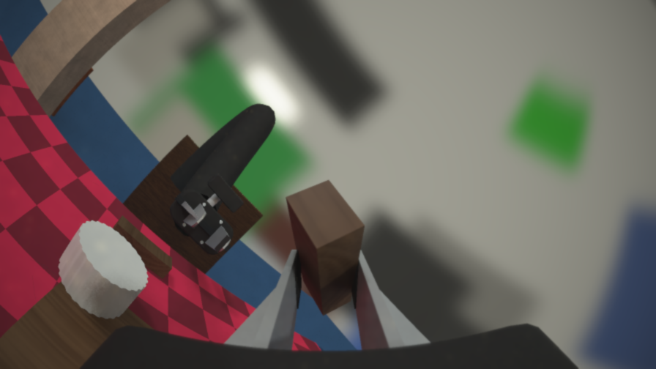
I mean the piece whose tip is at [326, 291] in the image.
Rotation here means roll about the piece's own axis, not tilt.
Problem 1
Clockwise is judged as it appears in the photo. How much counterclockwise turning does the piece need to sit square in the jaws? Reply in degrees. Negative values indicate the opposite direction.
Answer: -28.6
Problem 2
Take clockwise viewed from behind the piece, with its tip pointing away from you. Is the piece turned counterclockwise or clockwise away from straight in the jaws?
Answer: counterclockwise
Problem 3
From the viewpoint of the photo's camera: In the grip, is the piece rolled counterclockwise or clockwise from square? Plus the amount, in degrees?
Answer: counterclockwise, 28.6°
